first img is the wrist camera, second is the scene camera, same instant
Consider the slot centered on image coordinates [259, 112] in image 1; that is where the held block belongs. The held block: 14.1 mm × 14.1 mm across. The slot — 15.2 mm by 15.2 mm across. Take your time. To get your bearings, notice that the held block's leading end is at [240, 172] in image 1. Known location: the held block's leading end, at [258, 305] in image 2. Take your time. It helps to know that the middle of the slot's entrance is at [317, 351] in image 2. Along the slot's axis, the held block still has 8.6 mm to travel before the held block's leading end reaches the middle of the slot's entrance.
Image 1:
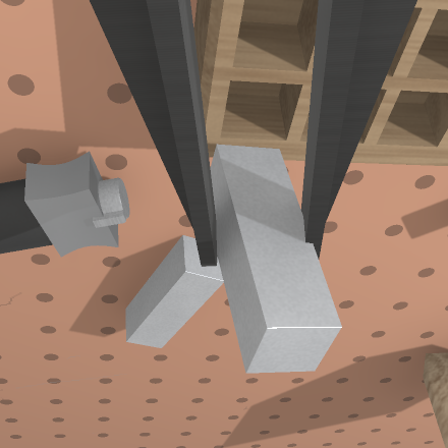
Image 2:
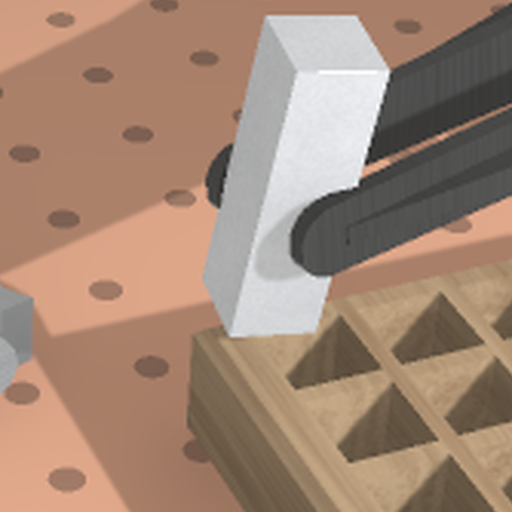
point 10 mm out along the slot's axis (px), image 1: [265, 146]
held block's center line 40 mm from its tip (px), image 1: [282, 316]
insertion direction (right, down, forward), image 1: [-0.09, -0.89, 0.44]
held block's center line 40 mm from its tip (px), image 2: [315, 89]
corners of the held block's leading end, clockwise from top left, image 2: [201, 278], [286, 274], [315, 333], [229, 337]
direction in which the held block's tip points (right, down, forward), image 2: [-0.19, 0.75, 0.64]
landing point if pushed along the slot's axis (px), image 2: [254, 350]
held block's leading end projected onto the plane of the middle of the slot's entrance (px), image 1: [236, 143]
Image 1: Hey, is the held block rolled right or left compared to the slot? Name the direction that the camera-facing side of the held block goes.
right
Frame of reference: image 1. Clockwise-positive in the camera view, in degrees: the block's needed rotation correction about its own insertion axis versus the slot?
-6°
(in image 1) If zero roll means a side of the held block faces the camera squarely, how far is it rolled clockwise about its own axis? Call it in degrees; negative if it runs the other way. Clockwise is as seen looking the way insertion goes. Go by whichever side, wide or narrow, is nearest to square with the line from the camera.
27
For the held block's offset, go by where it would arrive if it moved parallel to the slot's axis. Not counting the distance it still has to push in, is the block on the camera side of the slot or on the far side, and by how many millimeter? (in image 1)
On the far side, 7.8 mm.
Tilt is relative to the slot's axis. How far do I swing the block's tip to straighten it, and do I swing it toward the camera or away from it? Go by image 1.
5°, toward the camera
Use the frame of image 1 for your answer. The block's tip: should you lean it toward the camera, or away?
toward
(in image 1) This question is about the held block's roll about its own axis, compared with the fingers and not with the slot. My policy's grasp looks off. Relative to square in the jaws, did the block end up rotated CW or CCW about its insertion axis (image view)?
CW
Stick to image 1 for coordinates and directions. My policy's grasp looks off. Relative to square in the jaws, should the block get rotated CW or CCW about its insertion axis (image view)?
CCW
